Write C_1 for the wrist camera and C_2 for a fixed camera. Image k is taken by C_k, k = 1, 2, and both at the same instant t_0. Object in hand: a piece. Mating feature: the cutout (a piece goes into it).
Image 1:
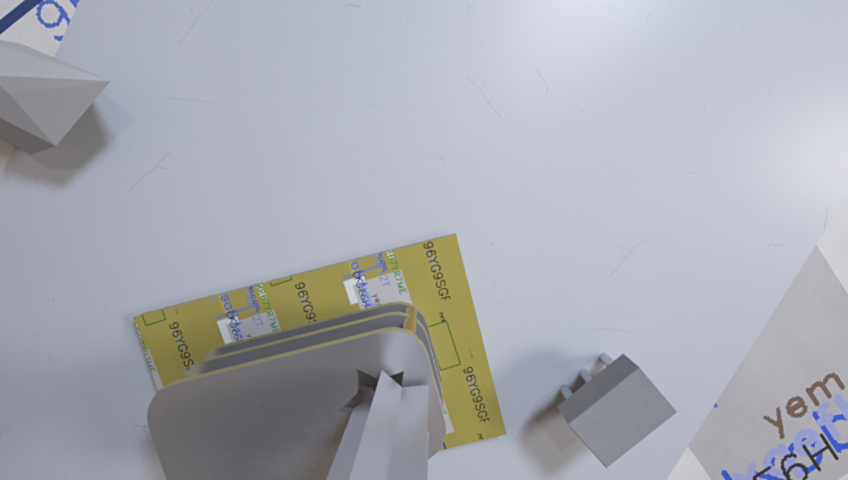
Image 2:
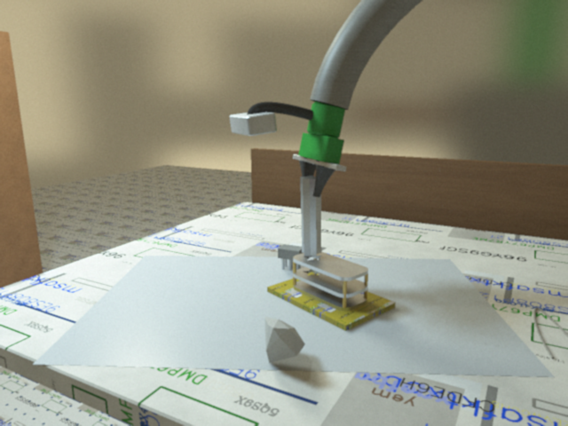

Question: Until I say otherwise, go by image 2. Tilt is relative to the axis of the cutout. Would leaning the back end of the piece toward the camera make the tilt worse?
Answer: Yes
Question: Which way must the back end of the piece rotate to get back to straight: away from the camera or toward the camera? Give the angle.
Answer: Away from the camera, 2°
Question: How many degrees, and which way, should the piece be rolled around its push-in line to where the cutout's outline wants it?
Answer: 15° counterclockwise.
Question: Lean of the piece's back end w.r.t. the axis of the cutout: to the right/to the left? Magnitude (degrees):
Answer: left, 1 deg
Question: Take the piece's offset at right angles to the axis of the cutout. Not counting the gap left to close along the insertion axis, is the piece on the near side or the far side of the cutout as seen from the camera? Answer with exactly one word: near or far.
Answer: far
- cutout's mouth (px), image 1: [378, 401]
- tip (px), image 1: [394, 408]
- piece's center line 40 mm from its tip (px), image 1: [384, 468]
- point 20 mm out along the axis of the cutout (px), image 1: [372, 428]
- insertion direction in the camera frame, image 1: [0.00, -0.11, 0.99]
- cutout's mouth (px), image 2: [312, 257]
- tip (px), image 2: [311, 253]
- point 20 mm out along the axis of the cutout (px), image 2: [312, 243]
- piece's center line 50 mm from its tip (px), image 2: [310, 219]
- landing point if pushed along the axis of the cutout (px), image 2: [311, 255]
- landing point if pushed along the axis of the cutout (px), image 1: [395, 404]
